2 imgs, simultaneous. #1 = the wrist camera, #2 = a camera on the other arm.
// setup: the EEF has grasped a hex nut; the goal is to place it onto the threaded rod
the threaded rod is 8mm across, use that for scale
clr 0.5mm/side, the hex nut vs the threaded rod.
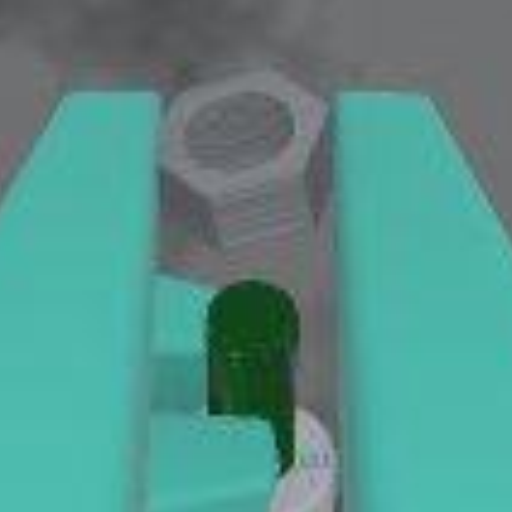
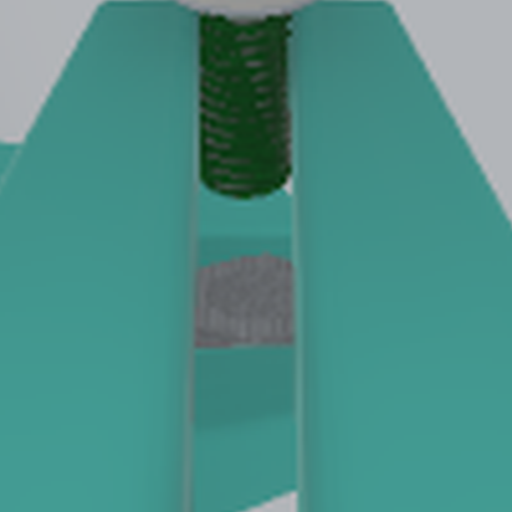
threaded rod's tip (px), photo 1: [252, 312]
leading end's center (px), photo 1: [253, 191]
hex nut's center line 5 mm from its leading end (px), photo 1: [242, 147]
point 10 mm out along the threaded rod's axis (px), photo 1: [252, 228]
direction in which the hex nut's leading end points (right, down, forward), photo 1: [0.18, 0.72, 0.67]
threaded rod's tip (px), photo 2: [243, 171]
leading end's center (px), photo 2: [258, 292]
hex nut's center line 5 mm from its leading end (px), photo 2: [258, 344]
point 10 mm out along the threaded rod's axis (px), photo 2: [243, 268]
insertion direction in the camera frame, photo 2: [0.01, -0.84, -0.54]
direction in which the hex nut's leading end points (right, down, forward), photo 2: [-0.01, -0.92, -0.38]
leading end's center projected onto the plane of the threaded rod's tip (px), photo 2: [259, 169]
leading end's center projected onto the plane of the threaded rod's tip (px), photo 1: [253, 300]
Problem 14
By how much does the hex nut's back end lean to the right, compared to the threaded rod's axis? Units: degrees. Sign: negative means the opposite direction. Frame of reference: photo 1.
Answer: -10
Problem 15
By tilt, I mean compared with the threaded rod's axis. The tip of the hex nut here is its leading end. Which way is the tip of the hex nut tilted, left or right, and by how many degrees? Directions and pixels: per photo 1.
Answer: Right, 10 degrees
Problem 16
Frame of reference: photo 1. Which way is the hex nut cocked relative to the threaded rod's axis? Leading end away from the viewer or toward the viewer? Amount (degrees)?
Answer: away, 1 degree
